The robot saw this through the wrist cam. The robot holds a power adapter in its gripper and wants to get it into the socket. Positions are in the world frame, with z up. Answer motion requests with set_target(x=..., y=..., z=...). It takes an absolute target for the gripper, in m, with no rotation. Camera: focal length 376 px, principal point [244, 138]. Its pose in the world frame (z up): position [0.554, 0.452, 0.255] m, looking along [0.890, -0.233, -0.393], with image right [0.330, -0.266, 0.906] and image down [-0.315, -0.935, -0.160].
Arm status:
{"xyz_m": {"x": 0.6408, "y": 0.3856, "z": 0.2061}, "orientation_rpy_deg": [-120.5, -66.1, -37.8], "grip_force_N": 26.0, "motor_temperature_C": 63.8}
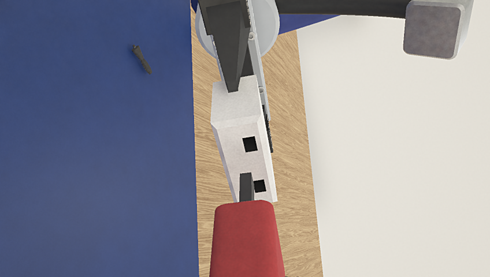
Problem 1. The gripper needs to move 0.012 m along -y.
set_target(x=0.6408, y=0.3736, z=0.2061)
